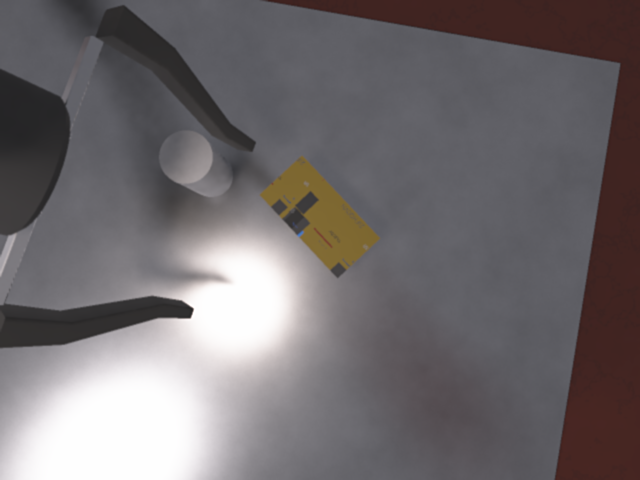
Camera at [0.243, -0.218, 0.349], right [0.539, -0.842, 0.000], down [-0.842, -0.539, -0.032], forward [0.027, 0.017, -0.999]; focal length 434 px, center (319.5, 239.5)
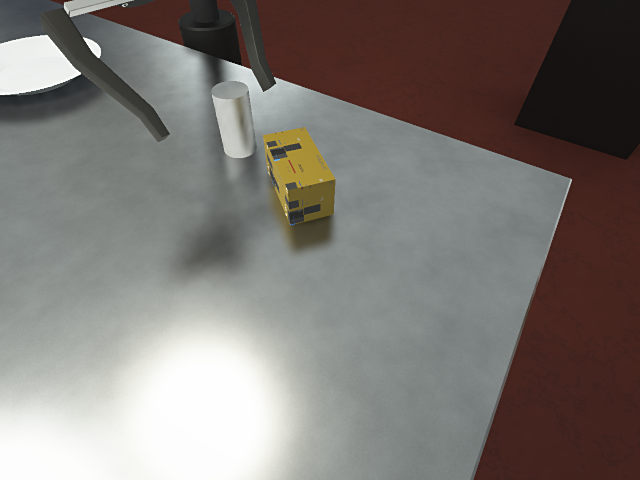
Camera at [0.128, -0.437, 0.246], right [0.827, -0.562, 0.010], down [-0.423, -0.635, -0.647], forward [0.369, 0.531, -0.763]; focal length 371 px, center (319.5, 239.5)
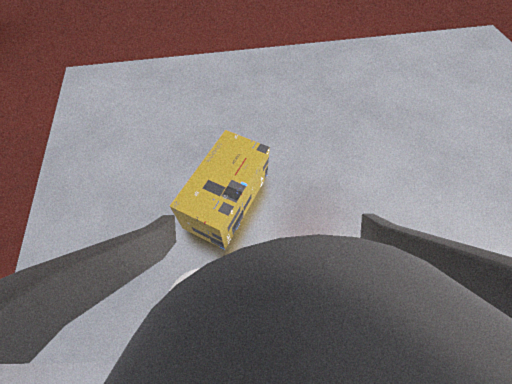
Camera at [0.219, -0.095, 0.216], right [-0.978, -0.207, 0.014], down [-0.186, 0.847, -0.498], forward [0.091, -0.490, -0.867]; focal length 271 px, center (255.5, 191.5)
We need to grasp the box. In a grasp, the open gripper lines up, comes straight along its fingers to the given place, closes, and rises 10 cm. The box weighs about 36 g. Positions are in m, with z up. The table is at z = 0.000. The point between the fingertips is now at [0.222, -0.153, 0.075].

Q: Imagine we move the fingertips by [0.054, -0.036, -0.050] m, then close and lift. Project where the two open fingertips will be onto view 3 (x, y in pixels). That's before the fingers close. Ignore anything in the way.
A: [141, 198] and [271, 197]

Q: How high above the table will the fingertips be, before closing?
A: 0.025 m

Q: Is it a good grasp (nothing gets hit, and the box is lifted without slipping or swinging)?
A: Yes.

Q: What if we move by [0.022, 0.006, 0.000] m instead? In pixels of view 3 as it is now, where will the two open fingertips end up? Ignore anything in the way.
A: [134, 230] and [321, 229]

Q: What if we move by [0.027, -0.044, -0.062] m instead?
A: [180, 202] and [303, 202]

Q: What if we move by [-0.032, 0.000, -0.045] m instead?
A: [236, 263] and [384, 261]

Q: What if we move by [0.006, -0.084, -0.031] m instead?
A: [214, 146] and [342, 146]

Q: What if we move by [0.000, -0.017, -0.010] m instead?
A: [189, 209] and [355, 208]

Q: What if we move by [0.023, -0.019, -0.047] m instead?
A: [170, 224] and [308, 223]

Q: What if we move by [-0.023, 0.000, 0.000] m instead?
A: [215, 237] and [402, 235]

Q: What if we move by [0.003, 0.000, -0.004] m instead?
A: [172, 230] and [353, 229]
